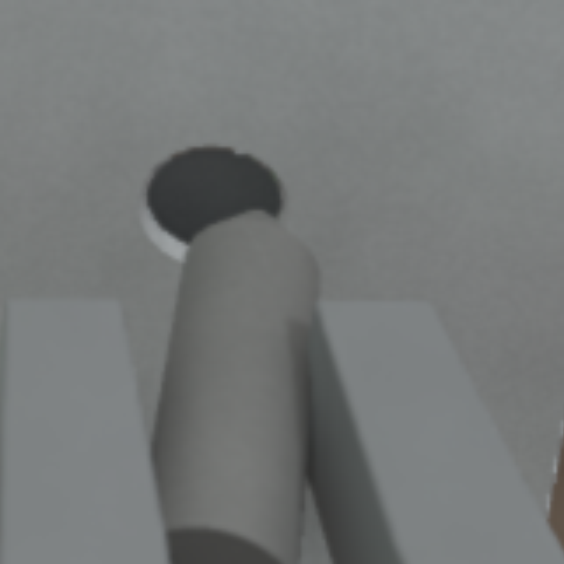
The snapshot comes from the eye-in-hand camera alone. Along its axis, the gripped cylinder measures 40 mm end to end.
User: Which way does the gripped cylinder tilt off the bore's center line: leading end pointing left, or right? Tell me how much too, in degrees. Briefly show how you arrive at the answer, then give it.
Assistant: Leading end at (257, 222)
30 mm back along its center line: (225, 477)
If it were straight, that would be at (271, 473)
The difference has a component of 46.0 px left
At about 13.94 px/mm, that's 46.0 / 13.94 = 3.3 mm
Its back end leans asin(3.3 / 30) = 6° that way, so its leading end points right
=> 6° right

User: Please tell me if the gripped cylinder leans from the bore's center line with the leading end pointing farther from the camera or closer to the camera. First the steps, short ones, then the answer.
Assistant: If it were straight, the gripped cylinder would be seen about 37° from end-on
It's seen about 39° from end-on
Its back end leans 39 - 37 = 2° farther from the camera, so its leading end points closer to the camera
=> Closer

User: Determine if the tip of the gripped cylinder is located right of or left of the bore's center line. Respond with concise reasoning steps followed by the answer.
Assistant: Leading end at (257, 222), bore at (213, 208)
Gap along the axis ≈ 9.0 mm
Pushed straight in, it lands at (254, 162)
Its miss has a component of 42.8 px right
Scale that way ≈ 10.95 px/mm
Offset = 42.8 / 10.95 = 3.9 mm
=> Right

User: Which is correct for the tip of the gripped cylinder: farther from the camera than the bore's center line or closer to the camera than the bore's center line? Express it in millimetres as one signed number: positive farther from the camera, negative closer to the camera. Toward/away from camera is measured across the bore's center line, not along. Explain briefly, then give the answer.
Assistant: Leading end at (257, 222), bore at (213, 208)
Gap along the axis ≈ 9.0 mm
Pushed straight in, it lands at (254, 162)
Its miss has a component of 45.5 px closer to the camera
Scale that way ≈ 8.88 px/mm
Offset = 45.5 / 8.88 = 5.1 mm
=> -5.1
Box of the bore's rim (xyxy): [145, 152, 281, 262]
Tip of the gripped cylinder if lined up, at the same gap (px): (214, 269)
